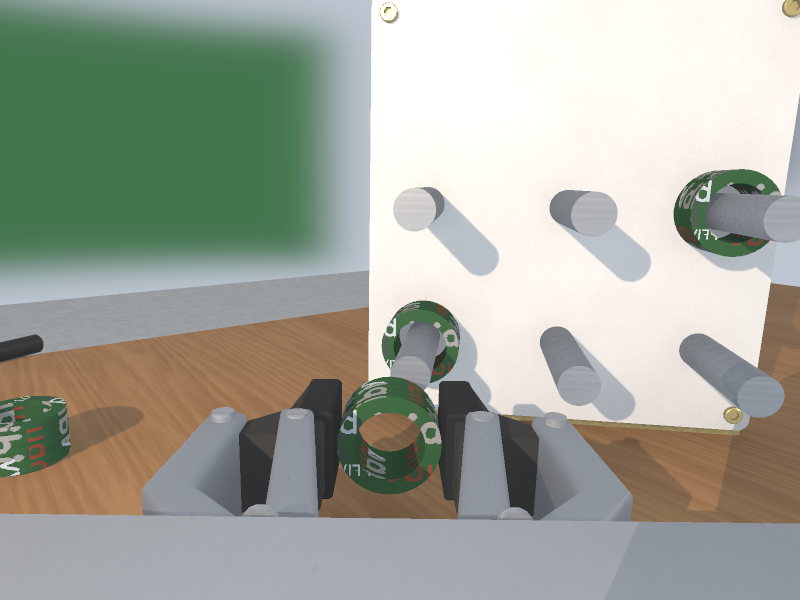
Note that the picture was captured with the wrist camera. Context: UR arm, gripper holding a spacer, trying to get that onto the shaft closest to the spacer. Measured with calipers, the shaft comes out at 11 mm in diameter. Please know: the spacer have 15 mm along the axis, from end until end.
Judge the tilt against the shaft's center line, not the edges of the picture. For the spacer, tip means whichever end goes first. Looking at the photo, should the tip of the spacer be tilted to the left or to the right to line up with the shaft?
To the right.
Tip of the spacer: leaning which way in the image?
Left
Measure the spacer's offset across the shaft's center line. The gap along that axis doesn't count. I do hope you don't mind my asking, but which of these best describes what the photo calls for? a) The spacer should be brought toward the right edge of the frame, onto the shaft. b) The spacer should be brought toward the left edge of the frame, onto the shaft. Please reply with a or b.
a
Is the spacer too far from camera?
Yes
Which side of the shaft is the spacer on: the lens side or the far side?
the far side
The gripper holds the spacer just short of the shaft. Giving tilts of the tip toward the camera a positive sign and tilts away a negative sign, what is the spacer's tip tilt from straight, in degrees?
-3°
